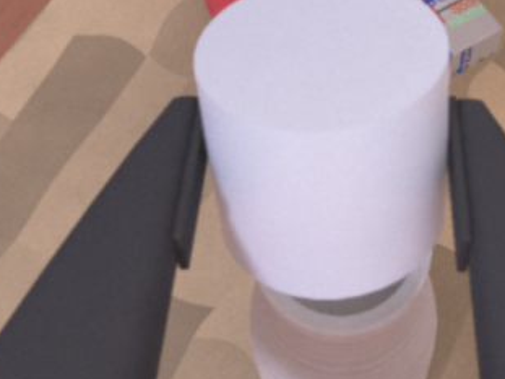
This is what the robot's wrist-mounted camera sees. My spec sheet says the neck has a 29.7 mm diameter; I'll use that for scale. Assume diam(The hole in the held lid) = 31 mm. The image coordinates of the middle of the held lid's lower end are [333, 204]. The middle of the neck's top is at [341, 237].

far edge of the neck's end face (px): [339, 155]
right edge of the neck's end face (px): [428, 233]
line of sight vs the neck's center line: 19.9°

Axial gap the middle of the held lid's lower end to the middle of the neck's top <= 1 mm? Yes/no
no
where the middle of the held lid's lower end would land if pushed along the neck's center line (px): [334, 233]
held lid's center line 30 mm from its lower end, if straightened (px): [329, 111]

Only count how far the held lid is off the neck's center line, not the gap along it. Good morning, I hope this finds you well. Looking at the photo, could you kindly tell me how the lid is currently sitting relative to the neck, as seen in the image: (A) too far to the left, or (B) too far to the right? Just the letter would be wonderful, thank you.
A

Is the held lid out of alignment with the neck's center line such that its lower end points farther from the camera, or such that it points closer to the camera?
closer

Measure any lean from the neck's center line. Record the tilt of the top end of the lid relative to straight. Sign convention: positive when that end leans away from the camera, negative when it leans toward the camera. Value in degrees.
21.8°

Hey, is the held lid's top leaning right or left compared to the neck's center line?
left

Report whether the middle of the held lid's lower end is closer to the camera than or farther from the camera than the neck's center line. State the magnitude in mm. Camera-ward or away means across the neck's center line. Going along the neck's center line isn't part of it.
farther, 1 mm
